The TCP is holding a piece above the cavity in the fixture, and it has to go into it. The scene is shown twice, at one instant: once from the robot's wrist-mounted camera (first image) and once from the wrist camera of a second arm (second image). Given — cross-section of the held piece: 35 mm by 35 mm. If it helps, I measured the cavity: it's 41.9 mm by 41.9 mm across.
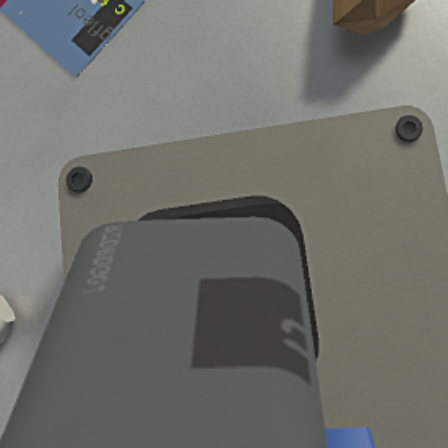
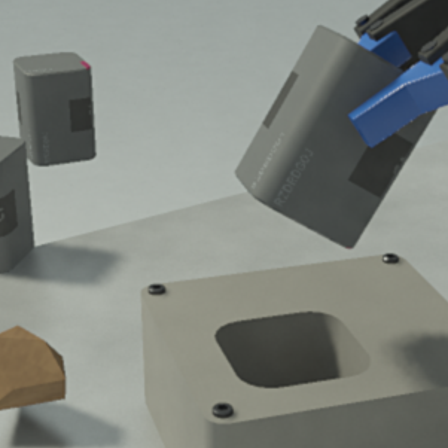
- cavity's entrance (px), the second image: x=291, y=347
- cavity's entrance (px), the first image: x=216, y=299
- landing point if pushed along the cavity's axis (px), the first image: x=233, y=296
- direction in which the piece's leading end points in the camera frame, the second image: [-0.50, 0.83, 0.23]

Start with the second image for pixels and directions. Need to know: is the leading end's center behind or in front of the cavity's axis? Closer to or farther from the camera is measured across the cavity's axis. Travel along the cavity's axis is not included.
behind
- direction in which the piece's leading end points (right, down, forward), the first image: [-0.02, -0.28, 0.96]
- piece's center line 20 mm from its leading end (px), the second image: x=327, y=150

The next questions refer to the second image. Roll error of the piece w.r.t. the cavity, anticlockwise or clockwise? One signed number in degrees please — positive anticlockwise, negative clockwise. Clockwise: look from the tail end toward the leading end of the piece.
-8.0
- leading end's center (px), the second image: x=291, y=211
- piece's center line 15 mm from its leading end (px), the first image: x=185, y=380
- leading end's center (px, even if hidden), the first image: x=192, y=314

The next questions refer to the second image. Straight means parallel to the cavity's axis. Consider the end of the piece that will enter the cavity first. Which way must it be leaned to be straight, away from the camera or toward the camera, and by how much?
Away from the camera, 15.5°

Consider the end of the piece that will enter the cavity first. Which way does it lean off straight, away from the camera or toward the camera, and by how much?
Toward the camera, 15.5°

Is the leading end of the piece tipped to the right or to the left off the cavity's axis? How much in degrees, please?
left, 28.5 deg

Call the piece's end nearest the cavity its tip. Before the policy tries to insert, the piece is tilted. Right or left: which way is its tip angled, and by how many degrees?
Left, 28.5 degrees
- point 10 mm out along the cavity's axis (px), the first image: x=207, y=302
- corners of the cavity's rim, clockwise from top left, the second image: x=206, y=325, x=330, y=307, x=382, y=371, x=246, y=393
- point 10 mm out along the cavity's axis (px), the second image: x=292, y=318
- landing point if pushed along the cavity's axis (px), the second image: x=287, y=341

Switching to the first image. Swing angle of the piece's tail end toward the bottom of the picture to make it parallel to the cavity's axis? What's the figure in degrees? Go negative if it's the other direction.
-31.1

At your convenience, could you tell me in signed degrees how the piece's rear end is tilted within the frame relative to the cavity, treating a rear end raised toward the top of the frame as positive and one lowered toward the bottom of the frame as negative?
-31.1°

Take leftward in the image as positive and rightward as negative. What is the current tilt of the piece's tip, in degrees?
7.2°

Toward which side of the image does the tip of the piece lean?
Left
